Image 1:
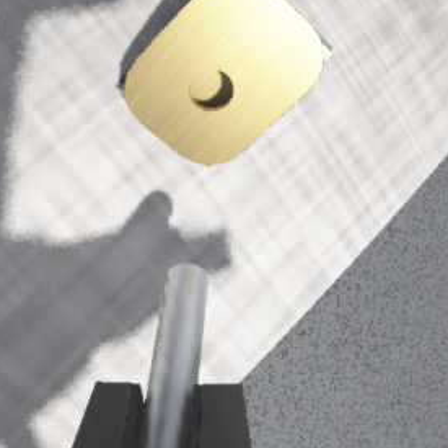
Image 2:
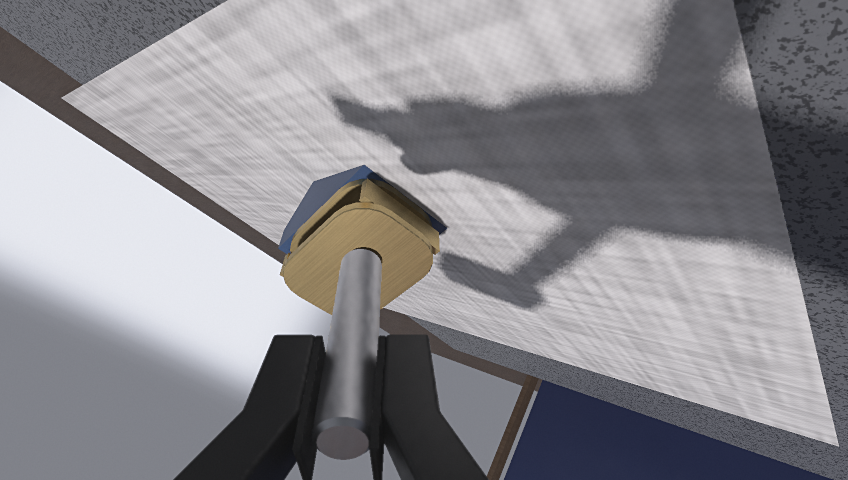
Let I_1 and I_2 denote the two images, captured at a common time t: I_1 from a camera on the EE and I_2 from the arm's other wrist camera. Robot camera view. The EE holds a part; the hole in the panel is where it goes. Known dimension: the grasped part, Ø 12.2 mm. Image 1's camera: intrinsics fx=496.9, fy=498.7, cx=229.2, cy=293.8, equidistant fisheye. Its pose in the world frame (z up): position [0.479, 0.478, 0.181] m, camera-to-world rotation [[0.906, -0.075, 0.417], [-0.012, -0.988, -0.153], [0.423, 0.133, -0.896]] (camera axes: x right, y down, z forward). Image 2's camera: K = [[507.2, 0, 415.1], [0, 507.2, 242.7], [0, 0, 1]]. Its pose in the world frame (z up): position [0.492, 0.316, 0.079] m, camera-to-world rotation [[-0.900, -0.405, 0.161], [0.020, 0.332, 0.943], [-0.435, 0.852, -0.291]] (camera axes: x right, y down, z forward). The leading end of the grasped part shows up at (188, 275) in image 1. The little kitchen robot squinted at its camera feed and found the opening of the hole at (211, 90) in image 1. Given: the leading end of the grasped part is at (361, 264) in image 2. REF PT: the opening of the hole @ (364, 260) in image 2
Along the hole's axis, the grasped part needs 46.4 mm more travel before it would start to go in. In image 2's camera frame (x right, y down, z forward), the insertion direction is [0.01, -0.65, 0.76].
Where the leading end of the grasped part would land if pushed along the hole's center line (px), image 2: (372, 178)
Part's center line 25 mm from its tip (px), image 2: (356, 316)
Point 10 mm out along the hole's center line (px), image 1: (209, 98)
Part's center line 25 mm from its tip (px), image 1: (178, 347)
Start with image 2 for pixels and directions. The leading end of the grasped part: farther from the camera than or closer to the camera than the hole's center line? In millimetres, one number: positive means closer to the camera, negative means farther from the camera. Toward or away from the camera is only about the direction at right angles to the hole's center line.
42
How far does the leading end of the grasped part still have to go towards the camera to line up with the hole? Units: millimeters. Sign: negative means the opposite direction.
-42
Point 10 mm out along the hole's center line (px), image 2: (362, 276)
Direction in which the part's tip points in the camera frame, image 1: [0.05, -0.75, 0.66]
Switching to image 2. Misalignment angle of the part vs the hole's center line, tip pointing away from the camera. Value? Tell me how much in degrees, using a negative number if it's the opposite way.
11
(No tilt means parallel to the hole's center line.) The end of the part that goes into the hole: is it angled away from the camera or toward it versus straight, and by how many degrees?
Away from the camera, 11°
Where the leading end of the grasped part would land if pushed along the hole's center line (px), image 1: (197, 200)
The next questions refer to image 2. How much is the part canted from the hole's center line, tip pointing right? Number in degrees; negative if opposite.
-1
